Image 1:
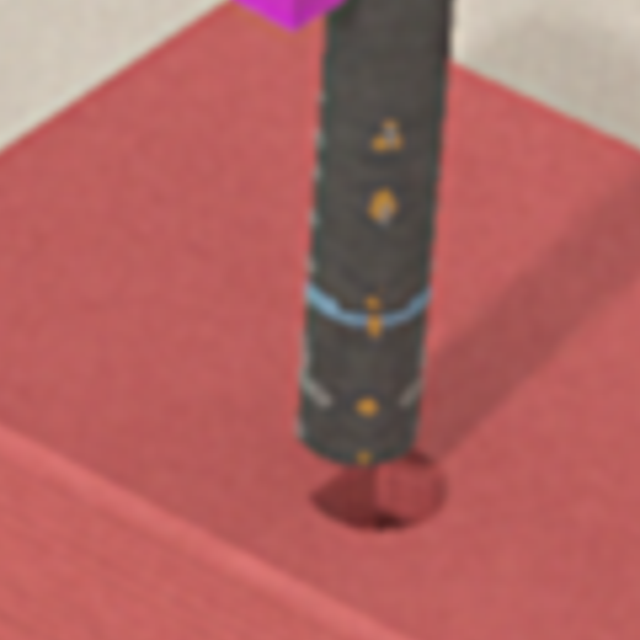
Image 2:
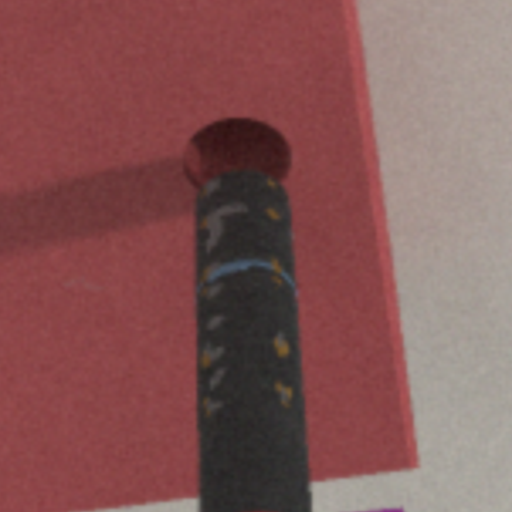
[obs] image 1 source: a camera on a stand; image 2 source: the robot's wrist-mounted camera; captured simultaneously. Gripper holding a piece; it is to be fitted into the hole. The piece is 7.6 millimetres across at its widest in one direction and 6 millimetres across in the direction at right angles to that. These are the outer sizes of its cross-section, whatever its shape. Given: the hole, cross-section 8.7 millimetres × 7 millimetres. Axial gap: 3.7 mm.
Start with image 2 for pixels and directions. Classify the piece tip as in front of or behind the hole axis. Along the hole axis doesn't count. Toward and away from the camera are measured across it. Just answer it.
Behind

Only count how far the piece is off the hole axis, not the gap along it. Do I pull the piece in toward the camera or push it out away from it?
Pull it in toward the camera, 2 mm.

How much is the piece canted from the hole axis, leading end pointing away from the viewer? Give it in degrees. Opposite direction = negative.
3

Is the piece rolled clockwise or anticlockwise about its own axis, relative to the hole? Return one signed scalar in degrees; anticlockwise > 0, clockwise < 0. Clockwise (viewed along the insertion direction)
-1
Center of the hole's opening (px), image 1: (378, 486)
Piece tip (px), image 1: (356, 426)
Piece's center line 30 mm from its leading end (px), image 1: (388, 18)
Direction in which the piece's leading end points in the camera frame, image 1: [-0.09, 0.73, 0.68]
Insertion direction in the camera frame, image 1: [-0.05, 0.75, 0.66]
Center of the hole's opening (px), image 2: (237, 160)
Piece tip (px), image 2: (242, 208)
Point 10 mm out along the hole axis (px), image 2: (241, 246)
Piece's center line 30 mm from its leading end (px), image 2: (254, 483)
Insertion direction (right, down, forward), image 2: [-0.04, -0.77, 0.64]
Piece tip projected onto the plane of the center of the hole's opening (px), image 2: (240, 177)
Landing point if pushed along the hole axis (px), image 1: (355, 475)

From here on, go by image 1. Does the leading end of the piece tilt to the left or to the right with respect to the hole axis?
Left

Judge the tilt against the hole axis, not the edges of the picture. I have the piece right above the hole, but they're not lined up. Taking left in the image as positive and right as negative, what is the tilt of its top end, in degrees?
-2°
